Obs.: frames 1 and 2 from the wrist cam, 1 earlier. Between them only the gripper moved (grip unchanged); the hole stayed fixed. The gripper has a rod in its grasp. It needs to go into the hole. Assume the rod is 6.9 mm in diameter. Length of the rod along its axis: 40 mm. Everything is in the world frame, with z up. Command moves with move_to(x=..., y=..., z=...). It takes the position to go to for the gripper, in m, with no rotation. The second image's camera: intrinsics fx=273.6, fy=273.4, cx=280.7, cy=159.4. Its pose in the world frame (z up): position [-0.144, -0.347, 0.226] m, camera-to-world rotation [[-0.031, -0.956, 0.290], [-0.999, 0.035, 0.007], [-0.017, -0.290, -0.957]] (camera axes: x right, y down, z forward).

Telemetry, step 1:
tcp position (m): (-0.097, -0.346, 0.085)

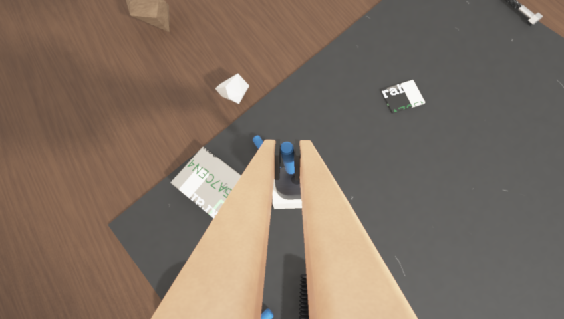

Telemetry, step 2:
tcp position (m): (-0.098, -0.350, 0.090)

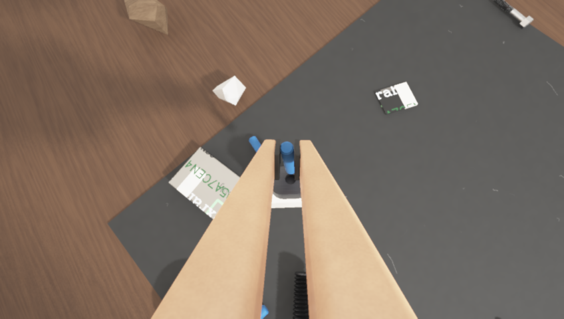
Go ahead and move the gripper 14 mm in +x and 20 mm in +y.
move_to(x=-0.084, y=-0.330, z=0.090)

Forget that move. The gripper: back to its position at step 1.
move_to(x=-0.097, y=-0.346, z=0.085)
